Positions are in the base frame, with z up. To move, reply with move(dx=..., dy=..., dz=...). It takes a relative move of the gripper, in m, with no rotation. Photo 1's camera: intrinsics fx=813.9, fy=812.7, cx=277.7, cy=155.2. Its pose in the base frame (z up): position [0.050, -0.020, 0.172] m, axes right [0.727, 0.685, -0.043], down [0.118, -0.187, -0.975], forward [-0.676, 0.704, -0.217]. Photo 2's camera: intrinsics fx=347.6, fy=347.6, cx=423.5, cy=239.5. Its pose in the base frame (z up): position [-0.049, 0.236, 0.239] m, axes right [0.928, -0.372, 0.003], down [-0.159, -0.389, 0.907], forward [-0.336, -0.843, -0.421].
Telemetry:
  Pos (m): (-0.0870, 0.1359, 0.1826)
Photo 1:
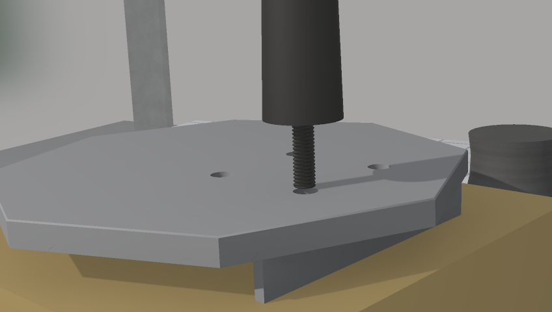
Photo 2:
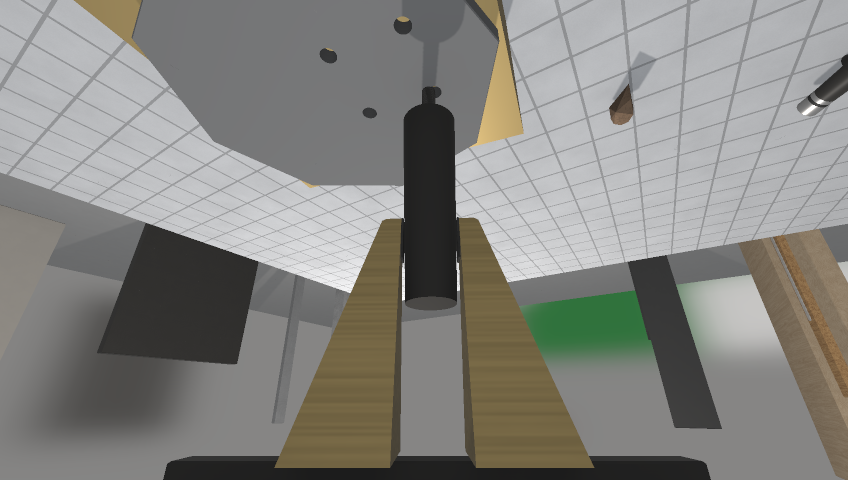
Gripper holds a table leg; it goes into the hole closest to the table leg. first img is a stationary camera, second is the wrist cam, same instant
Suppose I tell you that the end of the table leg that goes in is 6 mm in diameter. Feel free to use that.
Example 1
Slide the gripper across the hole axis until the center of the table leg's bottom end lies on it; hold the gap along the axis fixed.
move(dx=0.0019, dy=-0.0017, dz=0.0000)
